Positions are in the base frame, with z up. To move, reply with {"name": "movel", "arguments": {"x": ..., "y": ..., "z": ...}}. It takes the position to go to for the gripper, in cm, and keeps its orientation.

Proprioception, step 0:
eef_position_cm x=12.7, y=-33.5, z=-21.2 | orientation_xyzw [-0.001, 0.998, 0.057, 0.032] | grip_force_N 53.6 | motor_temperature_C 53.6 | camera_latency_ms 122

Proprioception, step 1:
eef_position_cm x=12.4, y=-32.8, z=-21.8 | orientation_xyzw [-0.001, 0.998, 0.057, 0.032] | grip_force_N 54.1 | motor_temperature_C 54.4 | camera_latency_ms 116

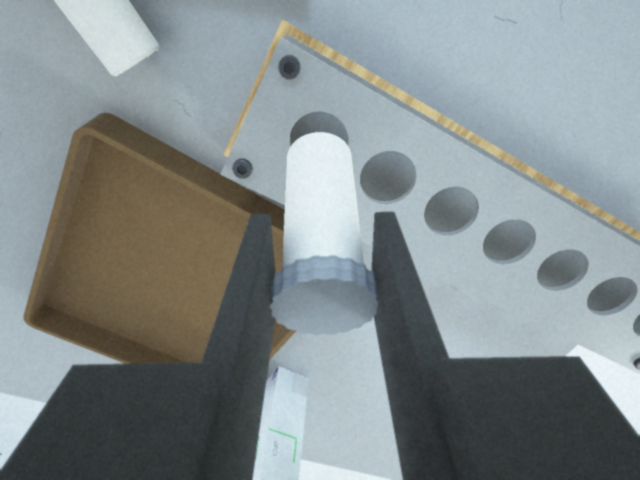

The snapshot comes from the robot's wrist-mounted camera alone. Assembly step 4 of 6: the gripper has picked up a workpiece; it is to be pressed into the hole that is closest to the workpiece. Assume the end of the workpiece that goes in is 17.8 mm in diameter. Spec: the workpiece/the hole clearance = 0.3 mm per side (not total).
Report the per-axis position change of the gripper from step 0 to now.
x=-0.3, y=0.7, z=-0.6
